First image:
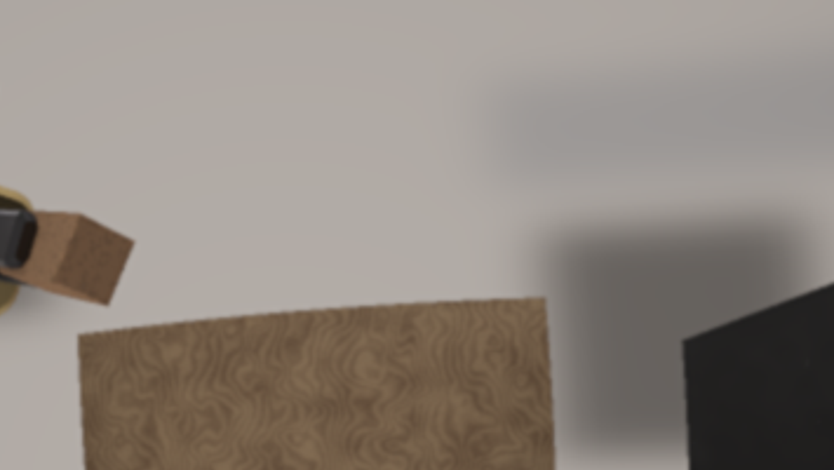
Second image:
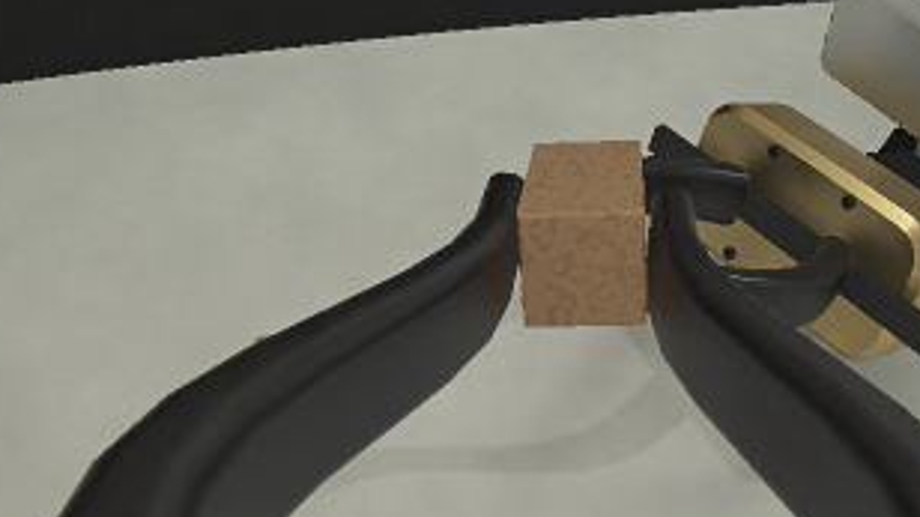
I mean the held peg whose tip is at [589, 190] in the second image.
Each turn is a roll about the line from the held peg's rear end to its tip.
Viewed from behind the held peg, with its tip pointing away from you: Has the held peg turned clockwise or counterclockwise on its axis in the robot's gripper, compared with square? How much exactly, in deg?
7 deg counterclockwise
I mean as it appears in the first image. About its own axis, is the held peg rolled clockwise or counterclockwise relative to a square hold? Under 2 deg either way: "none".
Clockwise
